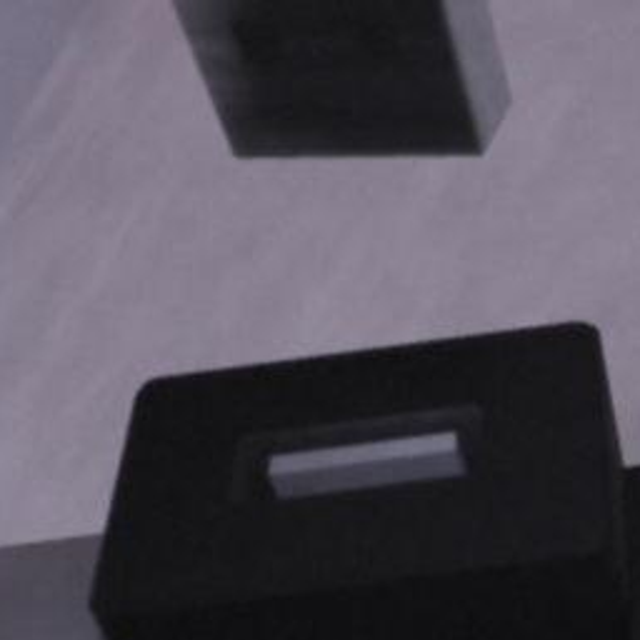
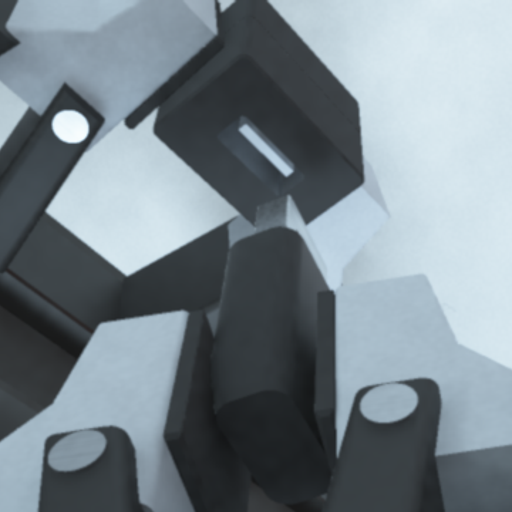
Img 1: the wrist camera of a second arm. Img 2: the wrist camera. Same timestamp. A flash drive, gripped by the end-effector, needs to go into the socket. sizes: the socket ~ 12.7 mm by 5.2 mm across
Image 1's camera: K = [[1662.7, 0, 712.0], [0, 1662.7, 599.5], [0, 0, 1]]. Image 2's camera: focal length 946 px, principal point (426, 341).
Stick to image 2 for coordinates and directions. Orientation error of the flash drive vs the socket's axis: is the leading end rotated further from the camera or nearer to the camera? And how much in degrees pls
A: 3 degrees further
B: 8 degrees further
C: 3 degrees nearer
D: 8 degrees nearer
A
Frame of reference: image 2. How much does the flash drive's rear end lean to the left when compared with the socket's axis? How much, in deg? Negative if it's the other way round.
1
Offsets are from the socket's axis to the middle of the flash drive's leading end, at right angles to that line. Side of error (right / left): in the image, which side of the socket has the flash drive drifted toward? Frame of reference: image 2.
Right
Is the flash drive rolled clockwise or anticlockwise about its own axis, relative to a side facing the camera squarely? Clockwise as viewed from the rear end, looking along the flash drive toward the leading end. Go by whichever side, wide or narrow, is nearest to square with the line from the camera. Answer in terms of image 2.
anticlockwise
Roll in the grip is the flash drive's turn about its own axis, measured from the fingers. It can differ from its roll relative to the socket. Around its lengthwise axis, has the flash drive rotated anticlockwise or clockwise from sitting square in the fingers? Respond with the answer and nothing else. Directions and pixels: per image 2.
anticlockwise
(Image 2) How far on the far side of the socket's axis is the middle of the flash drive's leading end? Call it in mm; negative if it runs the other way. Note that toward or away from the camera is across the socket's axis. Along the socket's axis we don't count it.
1.9
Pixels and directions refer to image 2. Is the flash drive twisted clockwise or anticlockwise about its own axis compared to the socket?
clockwise
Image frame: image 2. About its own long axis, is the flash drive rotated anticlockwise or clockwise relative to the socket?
clockwise
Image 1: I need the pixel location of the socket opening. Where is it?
(357, 453)
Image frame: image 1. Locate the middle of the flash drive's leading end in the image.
(374, 133)
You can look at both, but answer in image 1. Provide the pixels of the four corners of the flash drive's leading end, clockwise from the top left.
(271, 108), (516, 103), (485, 159), (232, 162)
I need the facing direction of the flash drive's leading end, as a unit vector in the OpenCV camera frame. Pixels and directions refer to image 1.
[0.14, 0.69, 0.71]
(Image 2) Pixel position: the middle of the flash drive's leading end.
(293, 237)
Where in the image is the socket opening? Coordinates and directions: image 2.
(261, 157)
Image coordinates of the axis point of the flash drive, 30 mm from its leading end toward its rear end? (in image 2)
(283, 387)
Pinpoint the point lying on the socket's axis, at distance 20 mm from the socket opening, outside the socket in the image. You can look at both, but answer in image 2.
(254, 237)
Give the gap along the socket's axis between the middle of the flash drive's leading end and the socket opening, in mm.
16.5 mm
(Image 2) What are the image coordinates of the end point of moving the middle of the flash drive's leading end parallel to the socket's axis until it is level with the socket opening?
(295, 172)
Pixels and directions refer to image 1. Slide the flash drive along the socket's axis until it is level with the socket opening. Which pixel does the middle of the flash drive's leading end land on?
(452, 415)
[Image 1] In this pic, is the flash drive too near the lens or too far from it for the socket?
Too far
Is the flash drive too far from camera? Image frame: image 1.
Yes
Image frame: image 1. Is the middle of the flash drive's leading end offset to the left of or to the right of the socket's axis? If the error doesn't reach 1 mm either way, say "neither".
right
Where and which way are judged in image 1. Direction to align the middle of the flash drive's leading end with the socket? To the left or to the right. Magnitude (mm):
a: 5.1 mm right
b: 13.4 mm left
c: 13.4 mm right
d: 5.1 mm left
d
